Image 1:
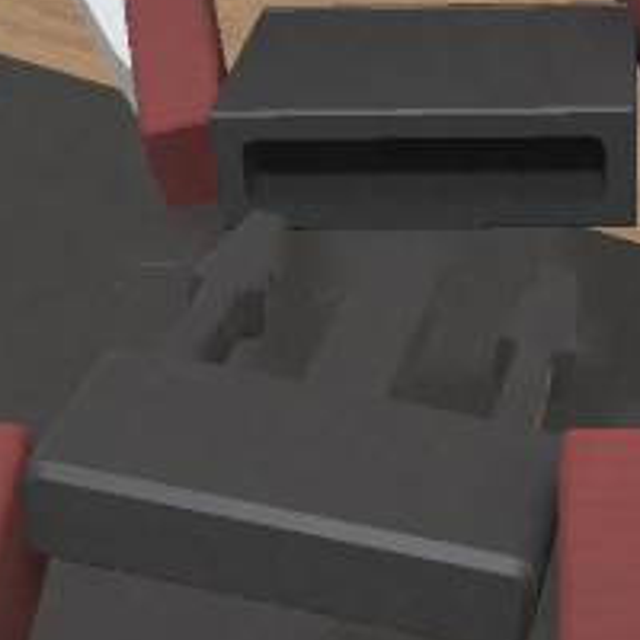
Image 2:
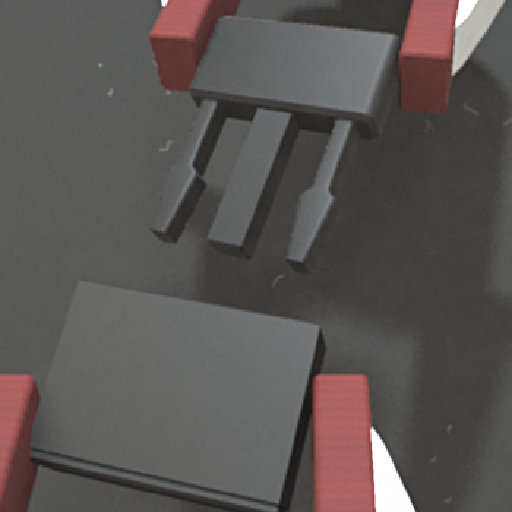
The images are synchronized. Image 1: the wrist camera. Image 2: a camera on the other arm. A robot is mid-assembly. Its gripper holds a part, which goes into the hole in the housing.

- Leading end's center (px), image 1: (411, 268)
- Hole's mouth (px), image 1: (424, 171)
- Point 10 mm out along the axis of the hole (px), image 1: (413, 213)
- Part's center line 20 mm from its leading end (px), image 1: (363, 369)
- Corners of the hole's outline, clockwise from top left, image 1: (239, 139), (605, 136), (606, 202), (247, 206)
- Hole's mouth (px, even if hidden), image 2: (205, 312)
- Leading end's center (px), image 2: (228, 251)
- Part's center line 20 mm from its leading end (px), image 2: (263, 160)
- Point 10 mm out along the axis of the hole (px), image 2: (218, 262)
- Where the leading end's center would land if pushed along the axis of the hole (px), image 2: (210, 319)
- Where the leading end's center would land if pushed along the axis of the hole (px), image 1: (425, 207)
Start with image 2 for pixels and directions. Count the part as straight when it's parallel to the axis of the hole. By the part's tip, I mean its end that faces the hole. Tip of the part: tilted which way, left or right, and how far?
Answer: 5.6° to the left
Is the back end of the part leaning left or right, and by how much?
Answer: Right, 5.6°
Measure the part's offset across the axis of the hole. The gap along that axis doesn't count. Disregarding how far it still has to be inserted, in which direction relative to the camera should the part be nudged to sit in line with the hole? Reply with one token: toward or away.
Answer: toward
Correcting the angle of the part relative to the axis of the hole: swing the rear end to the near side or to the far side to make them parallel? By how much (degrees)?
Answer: 2.2 deg to the far side
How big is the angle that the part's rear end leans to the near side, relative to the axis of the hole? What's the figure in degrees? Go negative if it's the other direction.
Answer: 2.2
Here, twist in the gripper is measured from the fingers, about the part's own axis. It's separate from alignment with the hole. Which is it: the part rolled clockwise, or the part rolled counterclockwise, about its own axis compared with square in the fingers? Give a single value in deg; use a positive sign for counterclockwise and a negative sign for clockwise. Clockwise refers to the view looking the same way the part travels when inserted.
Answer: -7.8
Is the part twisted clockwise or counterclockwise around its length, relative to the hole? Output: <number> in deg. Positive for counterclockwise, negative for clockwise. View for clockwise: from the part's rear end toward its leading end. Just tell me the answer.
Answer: -9.9
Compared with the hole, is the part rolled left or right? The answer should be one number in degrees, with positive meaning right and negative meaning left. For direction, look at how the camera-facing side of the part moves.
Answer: -9.9
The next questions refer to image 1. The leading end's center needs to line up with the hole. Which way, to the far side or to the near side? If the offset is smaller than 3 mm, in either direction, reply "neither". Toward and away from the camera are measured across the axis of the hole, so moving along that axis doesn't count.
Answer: Near side
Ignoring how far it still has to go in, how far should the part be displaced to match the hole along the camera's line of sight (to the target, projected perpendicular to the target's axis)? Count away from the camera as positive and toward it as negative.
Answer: -4 mm
